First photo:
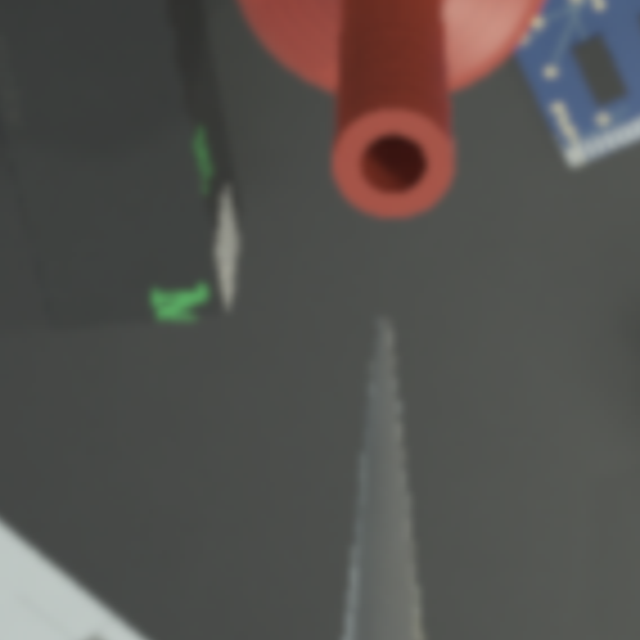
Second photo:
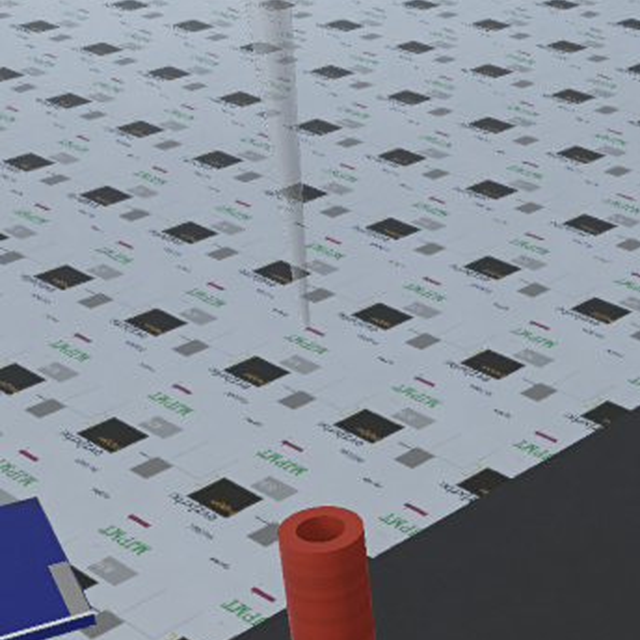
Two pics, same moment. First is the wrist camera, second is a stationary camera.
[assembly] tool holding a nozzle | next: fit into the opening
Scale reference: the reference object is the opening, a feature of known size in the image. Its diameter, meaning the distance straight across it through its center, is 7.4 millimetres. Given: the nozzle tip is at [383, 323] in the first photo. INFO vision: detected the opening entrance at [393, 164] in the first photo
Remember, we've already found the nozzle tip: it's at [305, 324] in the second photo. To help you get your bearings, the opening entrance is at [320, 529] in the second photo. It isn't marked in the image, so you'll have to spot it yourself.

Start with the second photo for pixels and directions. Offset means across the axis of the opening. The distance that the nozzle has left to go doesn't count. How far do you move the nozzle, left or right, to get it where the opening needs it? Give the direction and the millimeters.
1 mm left
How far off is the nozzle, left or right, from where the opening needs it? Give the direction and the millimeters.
1 mm right
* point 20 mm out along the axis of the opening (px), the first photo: [394, 258]
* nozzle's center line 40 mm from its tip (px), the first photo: [383, 596]
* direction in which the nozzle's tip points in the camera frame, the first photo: [0.00, -0.57, 0.82]
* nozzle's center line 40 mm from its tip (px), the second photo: [273, 46]
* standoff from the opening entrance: 34 mm
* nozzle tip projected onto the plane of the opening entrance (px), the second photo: [328, 524]
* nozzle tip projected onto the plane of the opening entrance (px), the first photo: [383, 154]
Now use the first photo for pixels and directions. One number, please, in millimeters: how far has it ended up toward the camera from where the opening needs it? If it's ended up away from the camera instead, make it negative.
+1 mm
